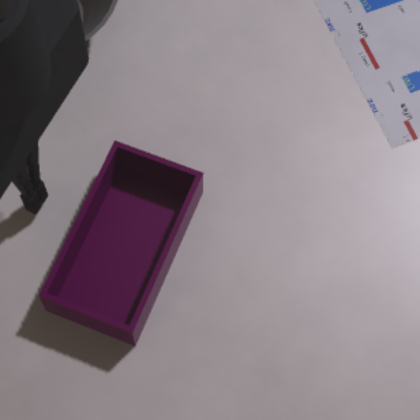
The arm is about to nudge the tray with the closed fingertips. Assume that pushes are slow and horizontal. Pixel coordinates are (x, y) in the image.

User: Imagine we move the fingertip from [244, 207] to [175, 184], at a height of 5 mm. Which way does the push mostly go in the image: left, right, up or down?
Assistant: left

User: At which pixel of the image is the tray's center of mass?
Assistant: [125, 243]

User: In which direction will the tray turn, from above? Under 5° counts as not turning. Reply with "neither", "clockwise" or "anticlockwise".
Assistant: anticlockwise
